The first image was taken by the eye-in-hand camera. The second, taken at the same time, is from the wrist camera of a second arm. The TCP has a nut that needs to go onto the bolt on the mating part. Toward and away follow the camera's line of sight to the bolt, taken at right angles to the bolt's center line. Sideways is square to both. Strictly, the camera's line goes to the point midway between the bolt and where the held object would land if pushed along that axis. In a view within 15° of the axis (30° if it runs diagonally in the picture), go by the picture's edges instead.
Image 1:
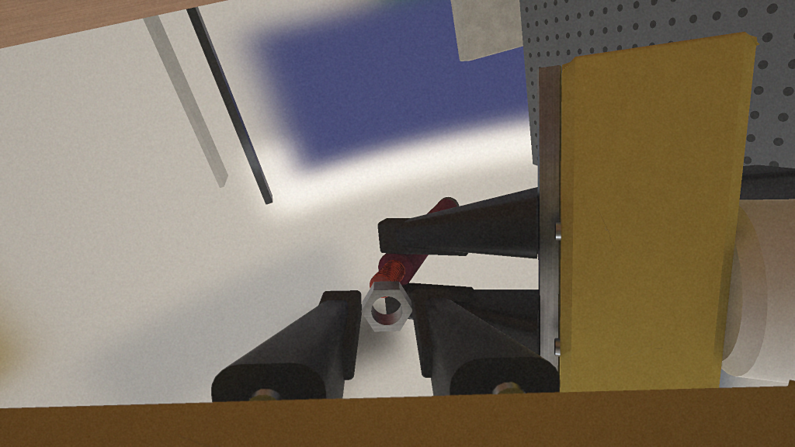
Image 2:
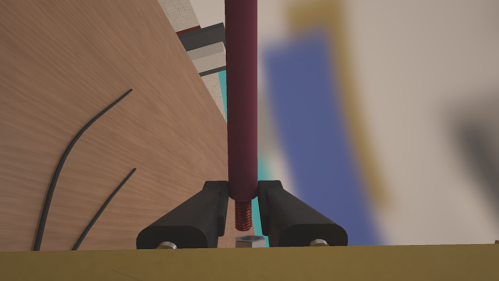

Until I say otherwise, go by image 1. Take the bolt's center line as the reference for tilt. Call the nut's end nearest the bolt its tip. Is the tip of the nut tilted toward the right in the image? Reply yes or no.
no
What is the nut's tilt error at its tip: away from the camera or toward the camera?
The tip is off by 12.3° away from the camera.
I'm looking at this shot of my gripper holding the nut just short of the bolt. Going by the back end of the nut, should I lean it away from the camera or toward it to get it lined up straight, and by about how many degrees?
Away from the camera, 12.3°
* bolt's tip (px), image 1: (380, 286)
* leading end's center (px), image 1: (386, 300)
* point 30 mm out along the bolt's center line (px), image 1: (338, 335)
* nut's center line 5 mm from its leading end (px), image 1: (386, 308)
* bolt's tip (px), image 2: (243, 227)
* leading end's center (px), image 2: (250, 238)
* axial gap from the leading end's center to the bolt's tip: 3.6 mm
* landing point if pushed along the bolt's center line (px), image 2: (250, 230)
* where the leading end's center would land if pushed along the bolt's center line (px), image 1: (390, 295)
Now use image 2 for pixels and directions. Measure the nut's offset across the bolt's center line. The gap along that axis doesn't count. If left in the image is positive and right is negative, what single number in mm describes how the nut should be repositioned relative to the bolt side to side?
+3.0 mm
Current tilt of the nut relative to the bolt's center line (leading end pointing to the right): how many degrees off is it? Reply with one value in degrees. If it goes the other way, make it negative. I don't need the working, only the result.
-0.8
